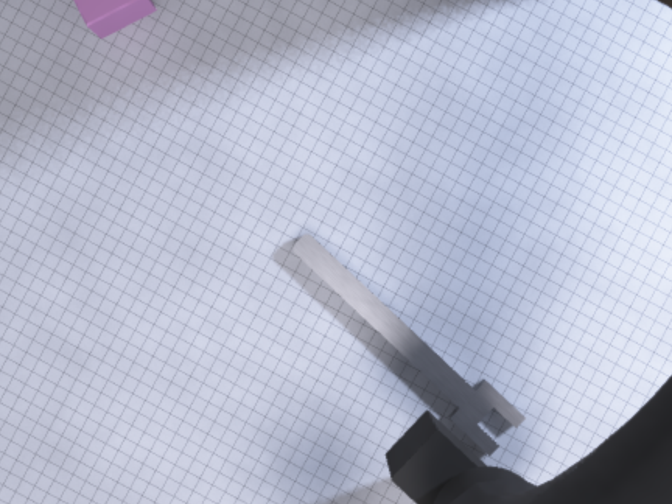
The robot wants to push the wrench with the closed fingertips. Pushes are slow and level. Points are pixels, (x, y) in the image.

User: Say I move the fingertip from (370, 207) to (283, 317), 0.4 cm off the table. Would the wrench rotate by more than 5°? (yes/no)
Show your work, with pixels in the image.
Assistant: In the image, it goes mostly down.
The center of mass is at (412, 347).
The push's line passes left of the center of mass.
Pushing down, left of the center of mass, turns it counterclockwise.
Answer: yes
